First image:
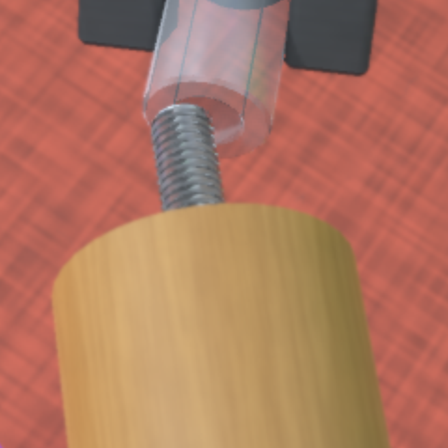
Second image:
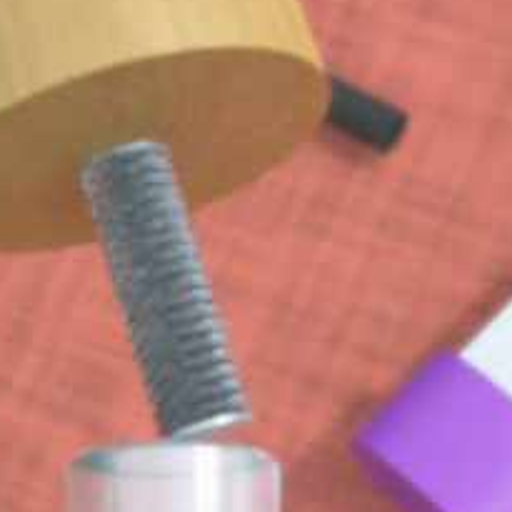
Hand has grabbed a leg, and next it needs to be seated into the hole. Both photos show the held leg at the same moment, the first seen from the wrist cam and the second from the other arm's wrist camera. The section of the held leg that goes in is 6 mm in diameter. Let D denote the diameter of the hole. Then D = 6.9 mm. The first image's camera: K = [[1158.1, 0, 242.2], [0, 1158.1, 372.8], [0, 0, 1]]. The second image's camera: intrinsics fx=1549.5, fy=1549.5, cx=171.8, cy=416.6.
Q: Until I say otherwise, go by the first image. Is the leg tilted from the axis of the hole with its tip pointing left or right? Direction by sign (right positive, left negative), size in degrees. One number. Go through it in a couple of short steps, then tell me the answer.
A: Tip at [181, 122]
30 mm back along its center line: [223, 413]
If it were straight, that would be at [119, 413]
The difference has a component of 101.7 px right
At about 11.98 px/mm, that's 101.7 / 11.98 = 8.5 mm
Its tail end leans asin(8.5 / 30) = 16° that way, so its tip points left
Answer: -16
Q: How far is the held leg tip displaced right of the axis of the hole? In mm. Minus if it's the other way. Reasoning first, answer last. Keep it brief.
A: Tip at [181, 122], hole at [206, 121]
Gap along the axis ≈ 1.2 mm
Pushed straight in, it lands at [183, 111]
Its miss has a component of 24.5 px left
Scale that way ≈ 10.57 px/mm
Offset = 24.5 / 10.57 = 2.3 mm
Answer: -2.3
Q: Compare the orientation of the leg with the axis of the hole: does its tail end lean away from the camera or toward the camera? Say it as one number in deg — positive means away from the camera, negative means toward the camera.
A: -3
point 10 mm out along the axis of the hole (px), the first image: [188, 210]
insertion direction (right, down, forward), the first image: [0.15, -0.90, 0.41]
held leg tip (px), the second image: [209, 437]
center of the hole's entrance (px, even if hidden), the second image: [172, 461]
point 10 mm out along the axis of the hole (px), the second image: [172, 299]
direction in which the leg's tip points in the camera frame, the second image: [0.29, 0.93, -0.21]
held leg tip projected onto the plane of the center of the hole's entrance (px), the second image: [209, 457]
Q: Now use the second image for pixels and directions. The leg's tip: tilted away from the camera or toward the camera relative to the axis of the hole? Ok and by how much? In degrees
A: 0 deg
